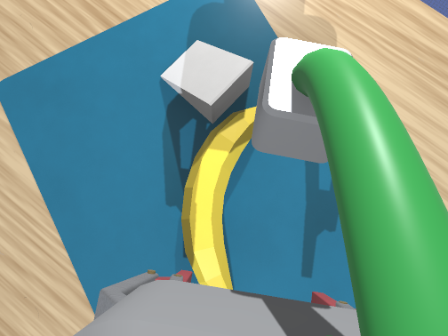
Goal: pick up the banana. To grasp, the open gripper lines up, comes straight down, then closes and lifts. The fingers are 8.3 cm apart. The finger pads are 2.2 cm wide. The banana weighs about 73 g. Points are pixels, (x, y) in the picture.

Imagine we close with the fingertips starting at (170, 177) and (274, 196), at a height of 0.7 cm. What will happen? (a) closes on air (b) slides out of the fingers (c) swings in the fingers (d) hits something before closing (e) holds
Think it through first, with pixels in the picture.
Way in: clear.
The fingers overlap it by 1.9 cm from their tips.
Width at the pads: 3.1 cm
Once gripped, the pads press on it head-on.
Weight: about 73 g
Center of mass: (214, 193), 0.9 cm horizontally from the middle of where it's gripped
The pads can hold that.
Answer: e
